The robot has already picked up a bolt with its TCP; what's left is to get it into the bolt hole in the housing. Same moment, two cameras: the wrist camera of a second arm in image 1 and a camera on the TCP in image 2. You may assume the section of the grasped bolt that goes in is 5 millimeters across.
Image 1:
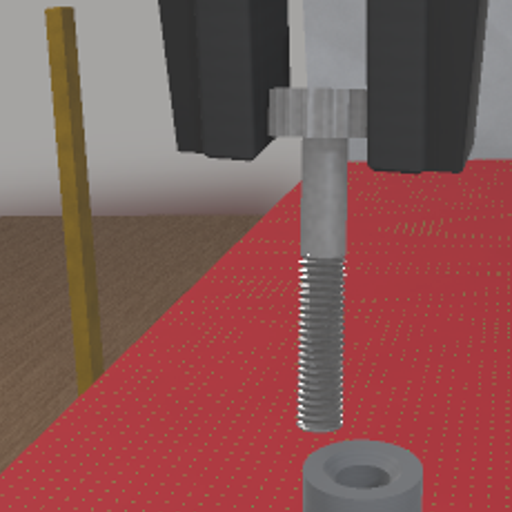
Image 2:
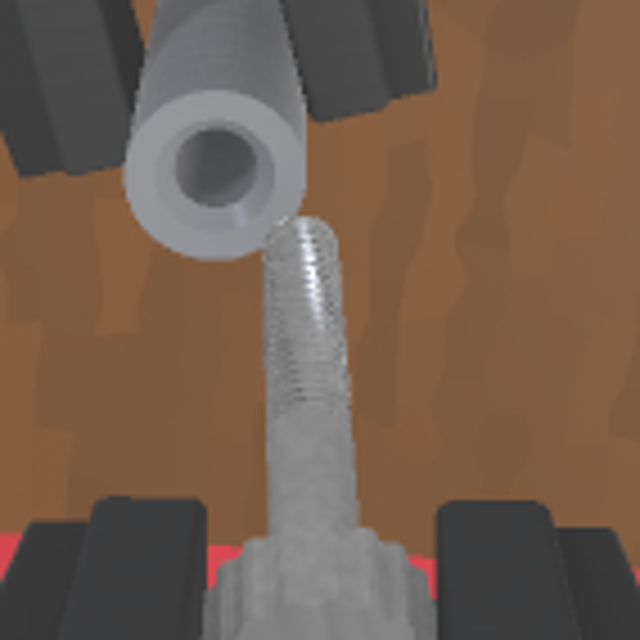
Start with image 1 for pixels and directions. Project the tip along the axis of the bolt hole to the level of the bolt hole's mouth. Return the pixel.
(319, 443)
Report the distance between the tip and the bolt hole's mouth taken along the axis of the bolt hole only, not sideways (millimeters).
1.9
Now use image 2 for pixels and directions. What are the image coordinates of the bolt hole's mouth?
(215, 176)
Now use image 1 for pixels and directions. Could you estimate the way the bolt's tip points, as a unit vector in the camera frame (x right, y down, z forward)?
[-0.02, 1.00, -0.02]
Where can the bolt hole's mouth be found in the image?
(362, 467)
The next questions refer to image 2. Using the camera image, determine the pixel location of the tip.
(300, 245)
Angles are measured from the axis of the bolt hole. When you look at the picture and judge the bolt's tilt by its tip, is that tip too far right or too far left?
The tip is too far left.
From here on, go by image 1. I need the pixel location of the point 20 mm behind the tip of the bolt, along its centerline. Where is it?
(323, 234)
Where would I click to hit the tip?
(319, 425)
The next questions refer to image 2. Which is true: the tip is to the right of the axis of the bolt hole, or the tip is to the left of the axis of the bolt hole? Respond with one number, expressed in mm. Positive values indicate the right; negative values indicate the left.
+5.8
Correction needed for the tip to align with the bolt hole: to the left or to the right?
Left
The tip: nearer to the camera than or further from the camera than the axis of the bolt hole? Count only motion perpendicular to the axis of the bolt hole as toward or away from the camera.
Further
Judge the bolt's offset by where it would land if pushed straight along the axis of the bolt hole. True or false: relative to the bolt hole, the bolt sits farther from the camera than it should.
True
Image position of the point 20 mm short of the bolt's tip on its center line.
(310, 468)
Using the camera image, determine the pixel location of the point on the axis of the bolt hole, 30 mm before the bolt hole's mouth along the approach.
(191, 449)
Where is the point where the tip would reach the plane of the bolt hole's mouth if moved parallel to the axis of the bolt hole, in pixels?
(300, 231)
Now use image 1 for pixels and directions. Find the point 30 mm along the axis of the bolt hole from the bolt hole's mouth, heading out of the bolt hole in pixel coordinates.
(367, 172)
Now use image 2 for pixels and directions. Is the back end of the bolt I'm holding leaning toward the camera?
No.
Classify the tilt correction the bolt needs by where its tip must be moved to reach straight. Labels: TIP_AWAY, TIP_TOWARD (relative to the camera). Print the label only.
TIP_AWAY
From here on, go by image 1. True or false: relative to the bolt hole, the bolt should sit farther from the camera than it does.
False
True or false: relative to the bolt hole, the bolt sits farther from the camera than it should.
True
